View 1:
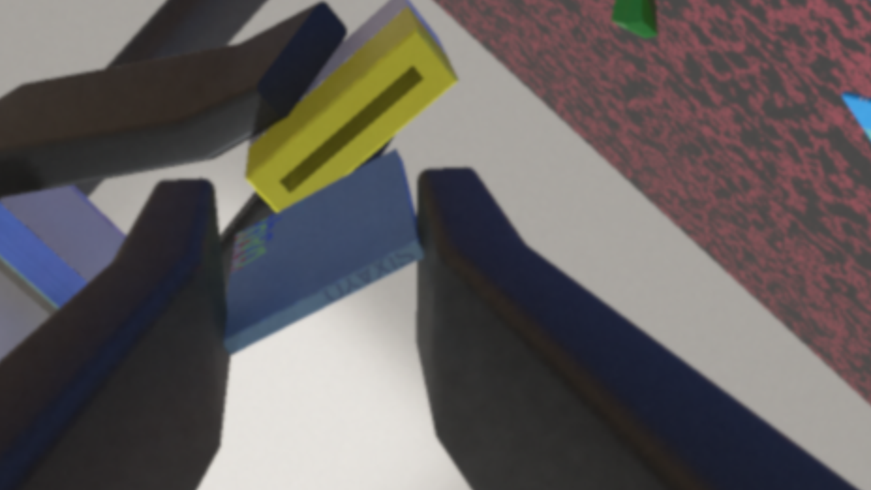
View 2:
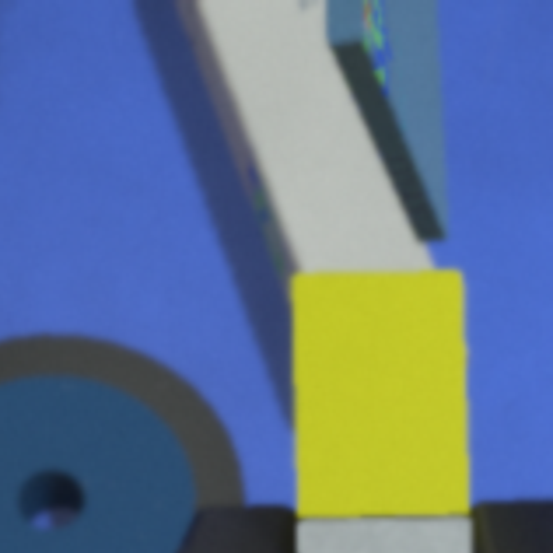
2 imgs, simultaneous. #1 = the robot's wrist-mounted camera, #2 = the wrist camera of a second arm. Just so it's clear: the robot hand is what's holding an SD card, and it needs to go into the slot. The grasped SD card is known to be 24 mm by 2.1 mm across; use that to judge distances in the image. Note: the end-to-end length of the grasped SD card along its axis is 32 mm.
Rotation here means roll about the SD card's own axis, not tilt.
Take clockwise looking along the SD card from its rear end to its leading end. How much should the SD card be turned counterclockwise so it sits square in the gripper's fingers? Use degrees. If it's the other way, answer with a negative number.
-27
